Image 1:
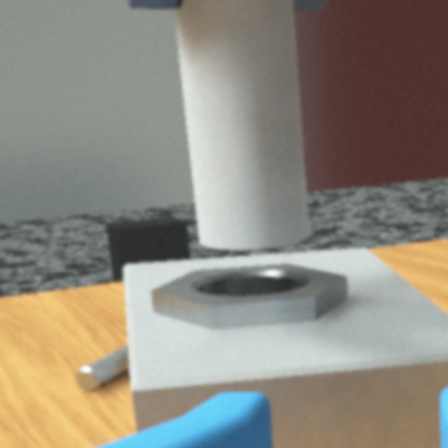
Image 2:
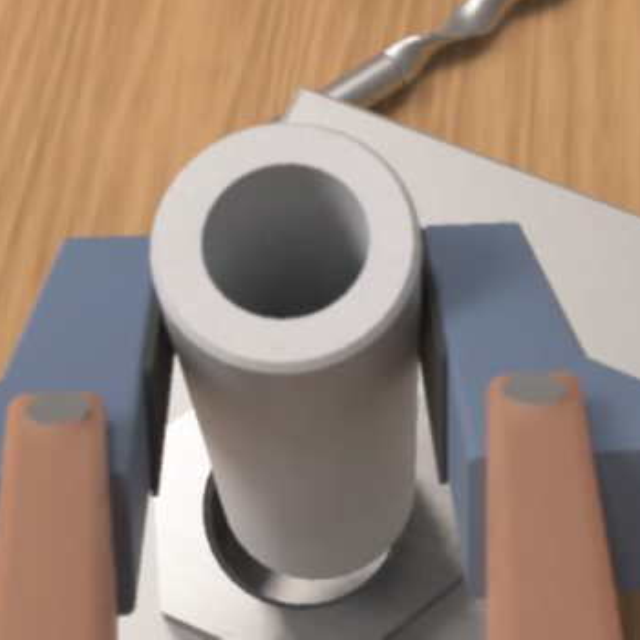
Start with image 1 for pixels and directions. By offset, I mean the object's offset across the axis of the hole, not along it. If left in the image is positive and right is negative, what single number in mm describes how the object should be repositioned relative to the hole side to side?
+1.5 mm

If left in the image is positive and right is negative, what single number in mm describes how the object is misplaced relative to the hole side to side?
-1.5 mm

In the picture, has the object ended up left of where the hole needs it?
No

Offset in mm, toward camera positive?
-0.9 mm
